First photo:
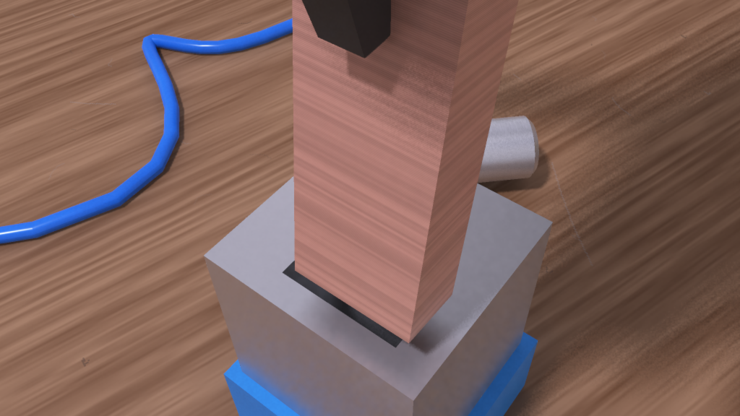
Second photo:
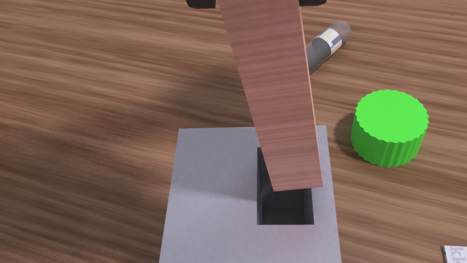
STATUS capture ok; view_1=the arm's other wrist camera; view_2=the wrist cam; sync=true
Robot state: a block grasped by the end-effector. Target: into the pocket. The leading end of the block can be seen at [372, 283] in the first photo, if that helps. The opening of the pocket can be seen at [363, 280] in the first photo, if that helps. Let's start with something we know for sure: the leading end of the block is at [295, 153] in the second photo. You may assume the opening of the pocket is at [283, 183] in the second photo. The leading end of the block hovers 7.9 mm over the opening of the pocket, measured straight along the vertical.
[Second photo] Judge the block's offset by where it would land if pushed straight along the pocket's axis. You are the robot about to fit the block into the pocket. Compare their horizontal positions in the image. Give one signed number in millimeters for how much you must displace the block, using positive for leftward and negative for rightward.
+3.4 mm
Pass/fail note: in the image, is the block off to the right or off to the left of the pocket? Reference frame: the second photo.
Off to the right
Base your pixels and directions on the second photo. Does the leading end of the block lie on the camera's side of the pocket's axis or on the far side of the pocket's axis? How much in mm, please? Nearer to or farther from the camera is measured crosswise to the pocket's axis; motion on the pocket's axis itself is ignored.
far side, 5.7 mm
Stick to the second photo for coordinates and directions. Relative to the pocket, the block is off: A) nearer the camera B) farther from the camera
B
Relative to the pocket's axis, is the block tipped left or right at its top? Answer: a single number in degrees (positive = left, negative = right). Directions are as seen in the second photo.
8
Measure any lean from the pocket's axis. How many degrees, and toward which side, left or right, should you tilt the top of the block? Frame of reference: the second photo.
8 degrees, right
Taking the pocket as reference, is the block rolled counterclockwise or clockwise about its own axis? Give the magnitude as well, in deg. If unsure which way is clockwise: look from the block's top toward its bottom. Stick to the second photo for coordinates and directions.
counterclockwise, 1°
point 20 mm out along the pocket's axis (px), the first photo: [359, 215]
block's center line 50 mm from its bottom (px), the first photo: [398, 43]
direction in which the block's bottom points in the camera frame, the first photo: [-0.07, 0.72, 0.69]
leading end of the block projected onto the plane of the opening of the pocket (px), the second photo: [295, 168]
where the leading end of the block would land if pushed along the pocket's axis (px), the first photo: [373, 307]
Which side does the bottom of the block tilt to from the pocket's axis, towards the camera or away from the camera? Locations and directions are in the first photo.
towards
